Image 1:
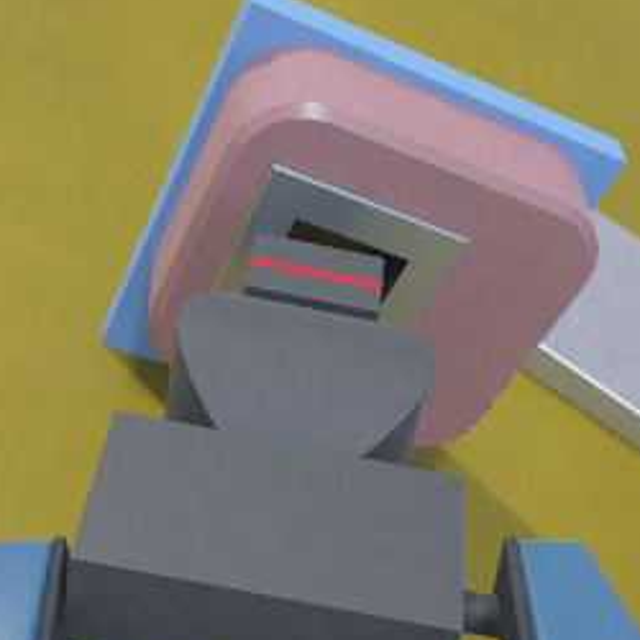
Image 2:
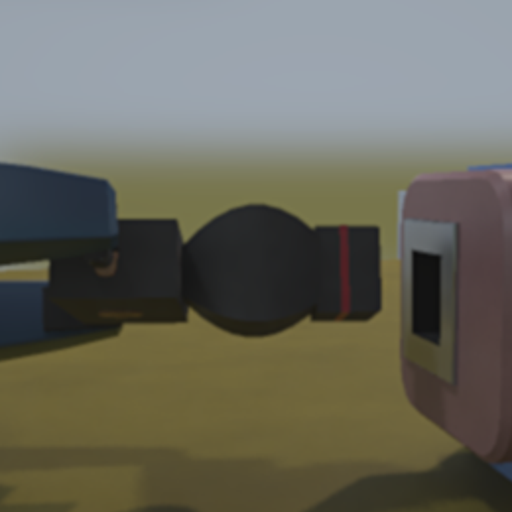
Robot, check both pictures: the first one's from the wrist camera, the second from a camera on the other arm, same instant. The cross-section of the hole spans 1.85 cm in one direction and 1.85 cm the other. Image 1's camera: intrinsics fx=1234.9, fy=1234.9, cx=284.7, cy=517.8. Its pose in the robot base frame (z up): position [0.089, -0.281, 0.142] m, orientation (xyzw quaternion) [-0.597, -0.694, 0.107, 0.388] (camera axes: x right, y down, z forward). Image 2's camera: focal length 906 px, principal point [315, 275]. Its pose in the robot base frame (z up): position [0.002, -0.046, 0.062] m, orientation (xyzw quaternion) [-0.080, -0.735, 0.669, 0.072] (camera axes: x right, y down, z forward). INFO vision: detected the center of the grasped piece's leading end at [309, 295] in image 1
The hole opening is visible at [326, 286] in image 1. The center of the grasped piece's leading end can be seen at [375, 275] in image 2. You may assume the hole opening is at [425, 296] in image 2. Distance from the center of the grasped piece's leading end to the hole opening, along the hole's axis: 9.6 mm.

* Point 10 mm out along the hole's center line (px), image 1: [328, 329]
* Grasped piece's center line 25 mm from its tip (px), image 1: [292, 407]
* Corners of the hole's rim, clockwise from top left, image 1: [296, 218], [409, 260], [353, 348], [245, 311]
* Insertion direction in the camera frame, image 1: [-0.01, -0.75, 0.67]
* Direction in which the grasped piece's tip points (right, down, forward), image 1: [0.10, -0.70, 0.71]
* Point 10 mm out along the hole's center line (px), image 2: [379, 297]
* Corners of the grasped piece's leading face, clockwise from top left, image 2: [380, 227], [382, 309], [370, 319], [368, 244]
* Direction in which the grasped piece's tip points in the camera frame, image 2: [1.00, 0.00, 0.09]
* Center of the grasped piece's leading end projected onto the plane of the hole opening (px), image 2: [418, 274]
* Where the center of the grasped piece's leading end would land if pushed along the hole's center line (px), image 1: [307, 254]
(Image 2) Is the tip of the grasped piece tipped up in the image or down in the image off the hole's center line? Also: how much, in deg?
1° down
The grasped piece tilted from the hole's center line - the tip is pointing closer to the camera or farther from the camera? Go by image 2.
Closer
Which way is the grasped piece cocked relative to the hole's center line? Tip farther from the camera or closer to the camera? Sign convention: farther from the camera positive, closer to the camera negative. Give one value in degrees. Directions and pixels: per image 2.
-7
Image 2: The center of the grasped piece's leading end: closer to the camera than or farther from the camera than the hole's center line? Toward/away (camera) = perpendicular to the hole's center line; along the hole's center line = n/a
Farther
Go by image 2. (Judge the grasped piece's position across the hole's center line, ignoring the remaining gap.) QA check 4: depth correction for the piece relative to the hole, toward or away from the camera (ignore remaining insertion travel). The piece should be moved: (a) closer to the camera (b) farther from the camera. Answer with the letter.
a
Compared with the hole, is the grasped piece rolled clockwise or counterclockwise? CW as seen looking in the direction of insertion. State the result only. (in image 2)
Counterclockwise
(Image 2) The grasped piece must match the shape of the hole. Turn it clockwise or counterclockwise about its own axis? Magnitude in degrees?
15° clockwise
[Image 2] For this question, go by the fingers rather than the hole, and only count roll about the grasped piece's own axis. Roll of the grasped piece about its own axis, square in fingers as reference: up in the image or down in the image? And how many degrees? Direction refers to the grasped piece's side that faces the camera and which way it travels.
9° down
